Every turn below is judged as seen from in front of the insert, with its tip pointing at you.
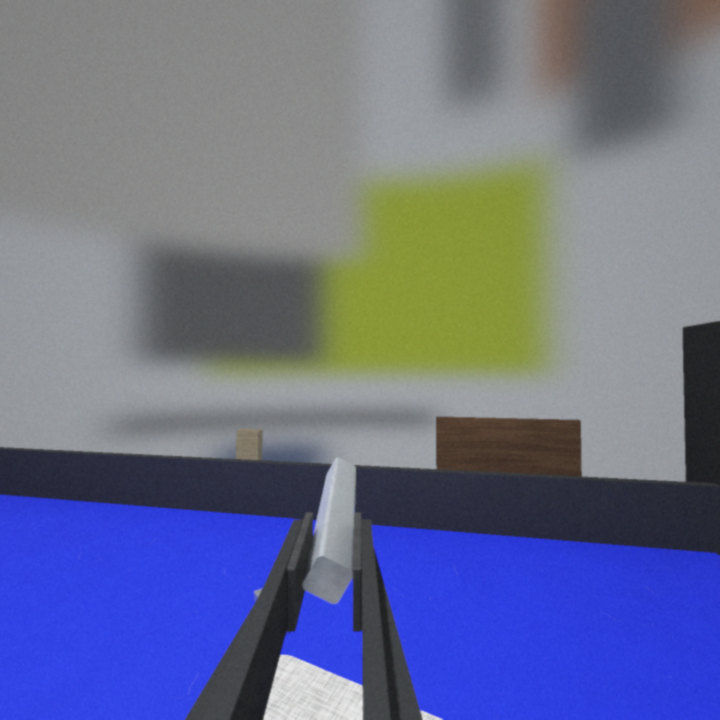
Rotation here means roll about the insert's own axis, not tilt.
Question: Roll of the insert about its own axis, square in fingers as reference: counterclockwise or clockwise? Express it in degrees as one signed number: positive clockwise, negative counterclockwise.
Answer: -29
